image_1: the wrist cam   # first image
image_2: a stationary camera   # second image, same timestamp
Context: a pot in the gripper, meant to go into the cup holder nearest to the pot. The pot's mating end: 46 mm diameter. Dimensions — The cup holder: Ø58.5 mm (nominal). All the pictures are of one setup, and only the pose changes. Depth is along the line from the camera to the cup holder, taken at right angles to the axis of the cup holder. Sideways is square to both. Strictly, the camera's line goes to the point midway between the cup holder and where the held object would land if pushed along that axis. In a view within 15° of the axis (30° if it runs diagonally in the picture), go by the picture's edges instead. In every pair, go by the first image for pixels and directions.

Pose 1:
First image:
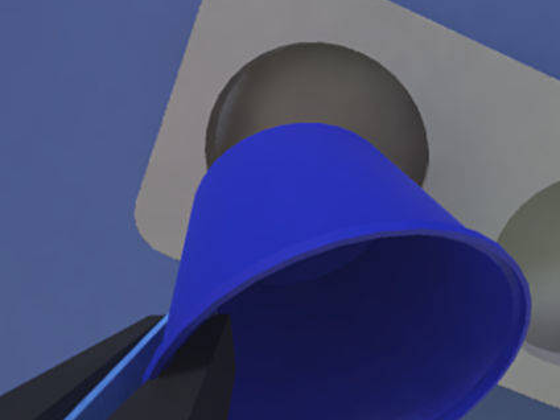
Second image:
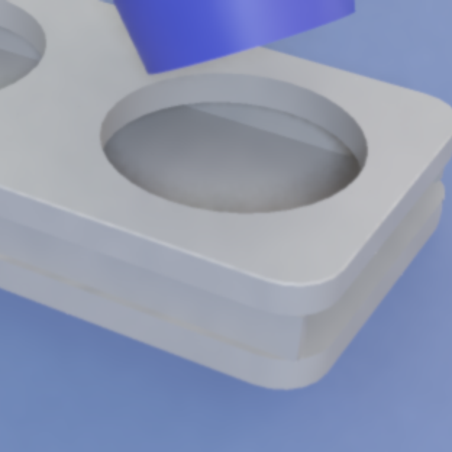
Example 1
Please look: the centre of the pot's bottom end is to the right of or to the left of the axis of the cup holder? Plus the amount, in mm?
Left, 2 mm

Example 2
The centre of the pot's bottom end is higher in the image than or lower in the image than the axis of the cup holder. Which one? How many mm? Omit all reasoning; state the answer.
Lower, 9 mm

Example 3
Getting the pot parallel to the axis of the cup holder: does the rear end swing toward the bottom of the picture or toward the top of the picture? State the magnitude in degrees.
Up, 23°

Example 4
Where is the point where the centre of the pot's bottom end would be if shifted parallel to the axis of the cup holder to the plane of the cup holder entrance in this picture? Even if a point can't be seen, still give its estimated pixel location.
(313, 193)

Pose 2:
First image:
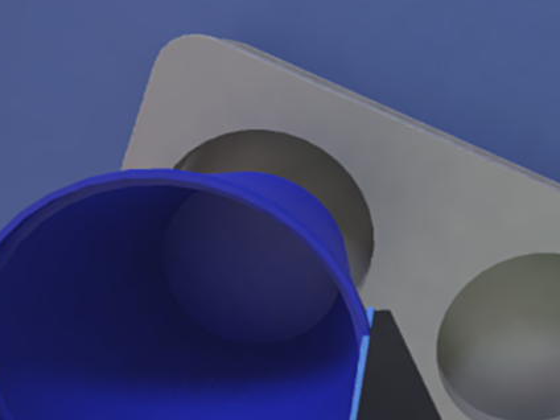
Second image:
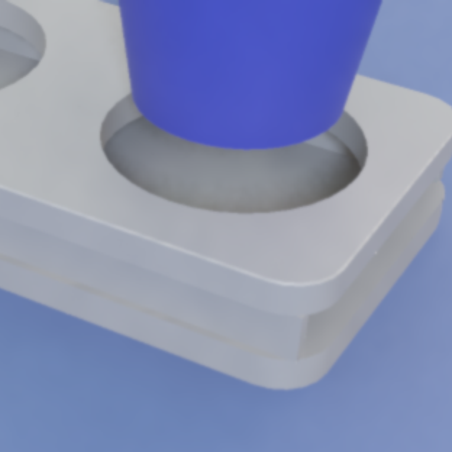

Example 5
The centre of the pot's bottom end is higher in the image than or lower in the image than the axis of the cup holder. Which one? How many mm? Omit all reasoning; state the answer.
Lower, 3 mm

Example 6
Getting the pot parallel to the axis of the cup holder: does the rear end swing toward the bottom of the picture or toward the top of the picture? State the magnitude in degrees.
0°

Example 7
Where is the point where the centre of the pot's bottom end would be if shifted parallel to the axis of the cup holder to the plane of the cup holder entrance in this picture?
(264, 249)

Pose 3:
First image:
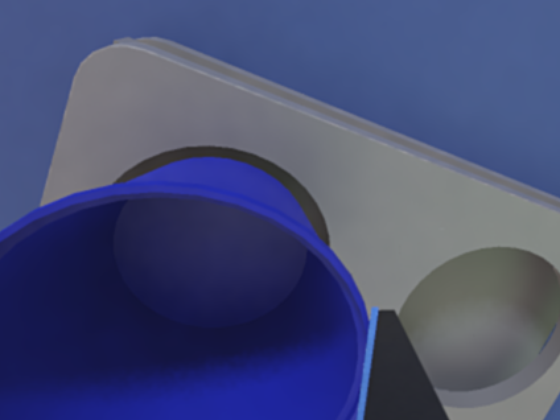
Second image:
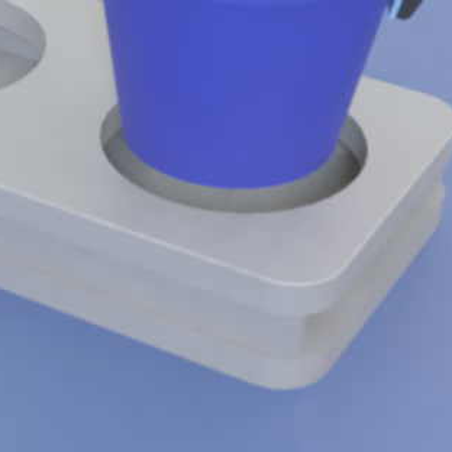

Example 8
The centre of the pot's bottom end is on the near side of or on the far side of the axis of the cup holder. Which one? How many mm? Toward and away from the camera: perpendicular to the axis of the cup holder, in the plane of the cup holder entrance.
Near side, 5 mm

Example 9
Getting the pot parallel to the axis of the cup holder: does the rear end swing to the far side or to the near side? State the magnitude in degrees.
0°

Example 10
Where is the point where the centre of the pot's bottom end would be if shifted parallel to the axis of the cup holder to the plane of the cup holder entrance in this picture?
(217, 239)

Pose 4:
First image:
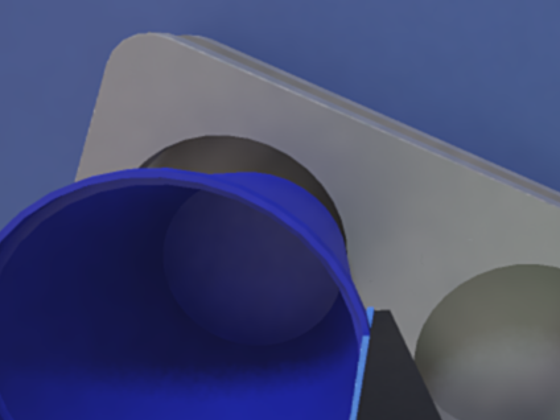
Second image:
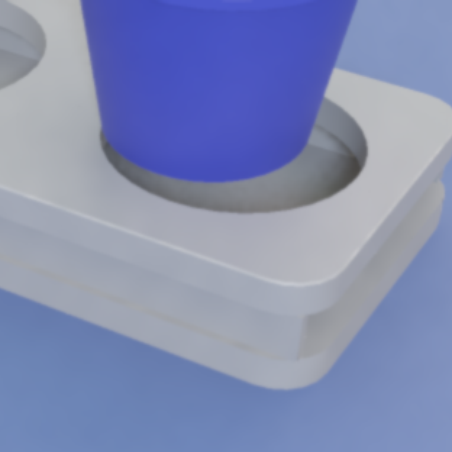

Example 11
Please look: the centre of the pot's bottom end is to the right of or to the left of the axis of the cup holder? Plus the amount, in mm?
Right, 6 mm

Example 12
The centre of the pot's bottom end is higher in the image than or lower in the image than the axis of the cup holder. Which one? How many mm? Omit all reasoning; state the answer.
Lower, 2 mm

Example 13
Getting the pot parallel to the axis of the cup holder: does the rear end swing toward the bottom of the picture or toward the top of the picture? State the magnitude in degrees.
Down, 3°

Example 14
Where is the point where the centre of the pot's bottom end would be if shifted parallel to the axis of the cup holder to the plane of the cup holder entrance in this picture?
(257, 259)

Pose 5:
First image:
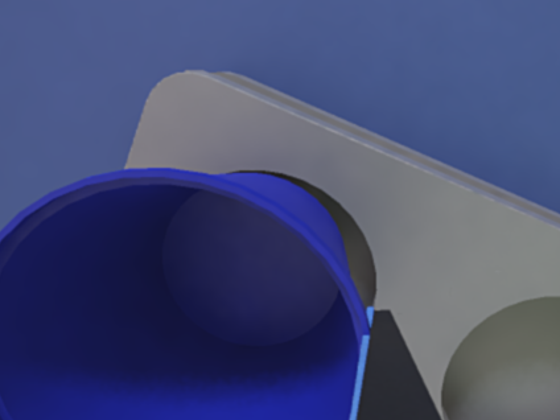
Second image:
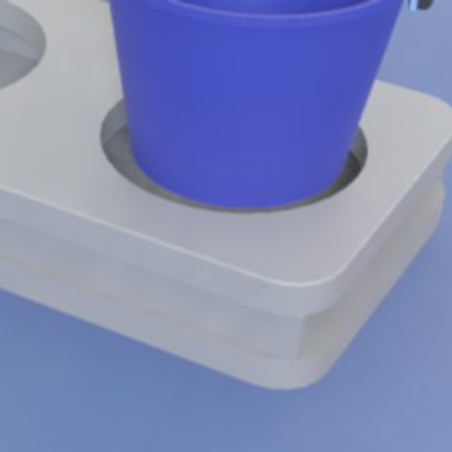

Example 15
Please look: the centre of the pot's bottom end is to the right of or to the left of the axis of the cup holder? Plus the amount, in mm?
Left, 1 mm

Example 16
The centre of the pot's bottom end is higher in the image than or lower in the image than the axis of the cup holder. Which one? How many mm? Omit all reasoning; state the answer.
Higher, 6 mm

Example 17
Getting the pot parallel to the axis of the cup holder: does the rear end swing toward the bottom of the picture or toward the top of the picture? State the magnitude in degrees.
0°

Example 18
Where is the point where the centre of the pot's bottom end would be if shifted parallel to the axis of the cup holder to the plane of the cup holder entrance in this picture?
(255, 262)
